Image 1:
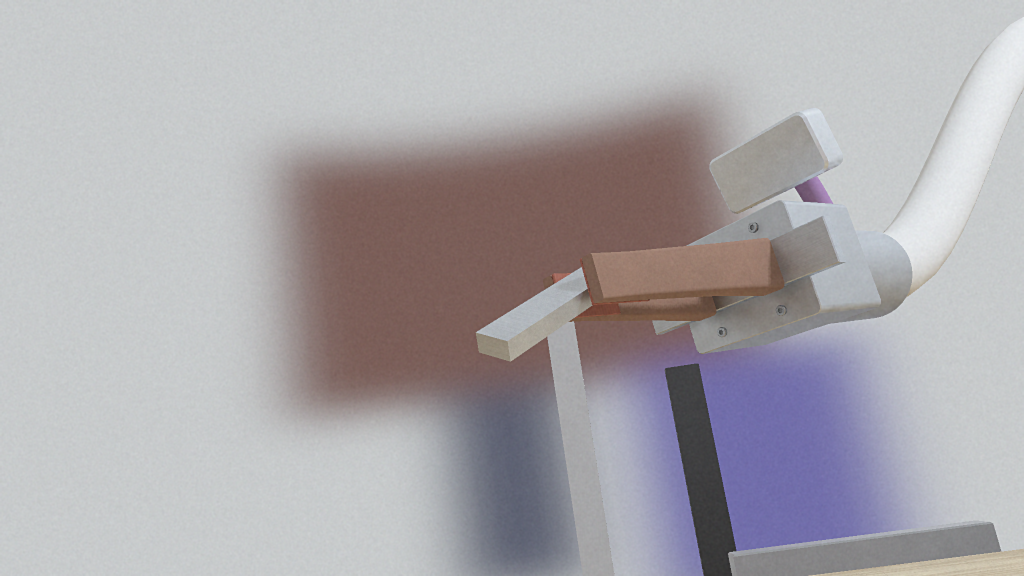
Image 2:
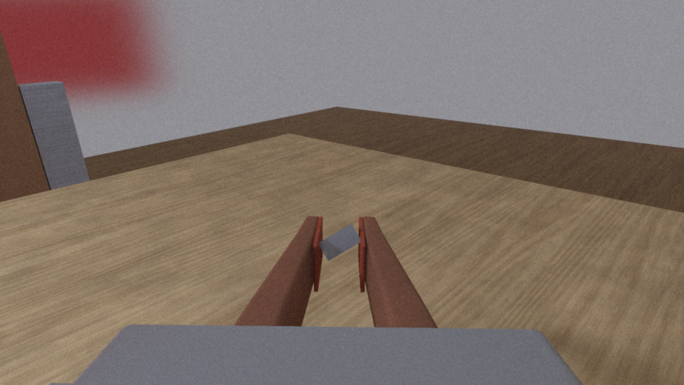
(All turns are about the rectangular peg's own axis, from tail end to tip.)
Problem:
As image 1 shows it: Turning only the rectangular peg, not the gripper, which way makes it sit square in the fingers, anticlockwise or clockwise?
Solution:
anticlockwise
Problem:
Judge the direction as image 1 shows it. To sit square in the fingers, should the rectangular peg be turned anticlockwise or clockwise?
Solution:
anticlockwise
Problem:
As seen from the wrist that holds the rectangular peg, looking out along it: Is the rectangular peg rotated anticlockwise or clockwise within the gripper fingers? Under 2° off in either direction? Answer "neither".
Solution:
anticlockwise
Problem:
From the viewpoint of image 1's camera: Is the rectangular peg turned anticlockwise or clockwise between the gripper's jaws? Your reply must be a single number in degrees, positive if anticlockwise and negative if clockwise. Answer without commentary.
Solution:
-31
